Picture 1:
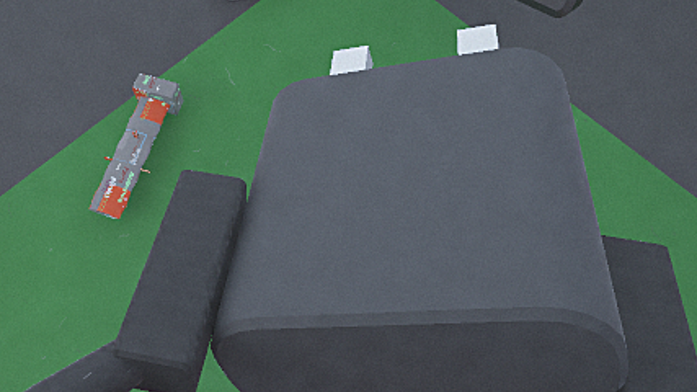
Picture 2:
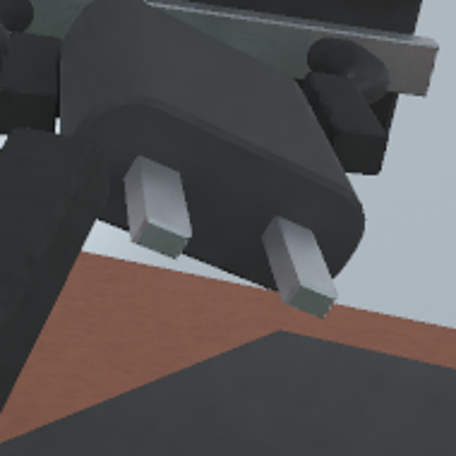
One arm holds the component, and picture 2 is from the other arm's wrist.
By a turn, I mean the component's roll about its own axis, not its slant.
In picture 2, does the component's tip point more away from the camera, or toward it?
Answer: Toward

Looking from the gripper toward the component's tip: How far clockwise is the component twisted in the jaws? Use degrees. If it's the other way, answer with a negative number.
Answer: -20

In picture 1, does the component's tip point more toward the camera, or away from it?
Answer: Away

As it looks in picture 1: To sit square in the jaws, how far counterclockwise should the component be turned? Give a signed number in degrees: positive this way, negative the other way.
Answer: -20

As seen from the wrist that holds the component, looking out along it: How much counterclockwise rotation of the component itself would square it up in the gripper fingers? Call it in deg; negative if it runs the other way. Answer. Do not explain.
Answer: -20

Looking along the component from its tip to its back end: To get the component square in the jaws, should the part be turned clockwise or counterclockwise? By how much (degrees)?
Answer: Counterclockwise, 20°
